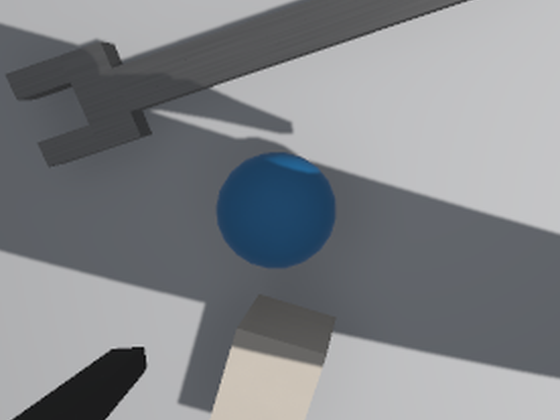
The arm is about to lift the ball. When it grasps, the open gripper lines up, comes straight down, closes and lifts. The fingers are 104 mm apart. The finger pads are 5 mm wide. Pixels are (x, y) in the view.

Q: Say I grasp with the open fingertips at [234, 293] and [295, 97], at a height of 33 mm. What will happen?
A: It's held firmly, and lifts cleanly.
